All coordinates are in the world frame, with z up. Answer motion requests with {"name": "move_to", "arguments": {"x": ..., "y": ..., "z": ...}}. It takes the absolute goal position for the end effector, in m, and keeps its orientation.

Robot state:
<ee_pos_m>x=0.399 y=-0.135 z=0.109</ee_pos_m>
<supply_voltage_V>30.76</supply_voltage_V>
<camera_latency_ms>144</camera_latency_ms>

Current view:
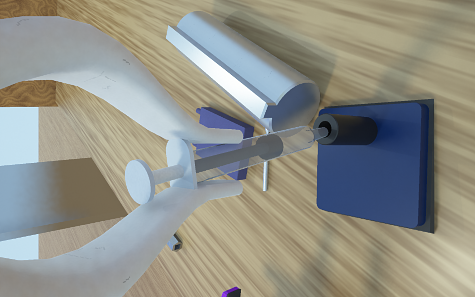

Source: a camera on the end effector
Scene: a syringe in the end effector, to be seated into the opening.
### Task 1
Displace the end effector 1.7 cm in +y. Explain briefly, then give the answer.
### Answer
Now at x=0.399 y=-0.135 z=0.109
Move by x=0.000 y=0.017 z=0.000
x: 0.399 + 0.000 = 0.399
y: -0.135 + 0.017 = -0.118
z: 0.109 + 0.000 = 0.109
=> {"name": "move_to", "arguments": {"x": 0.399, "y": -0.118, "z": 0.109}}

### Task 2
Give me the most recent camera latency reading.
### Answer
144 ms
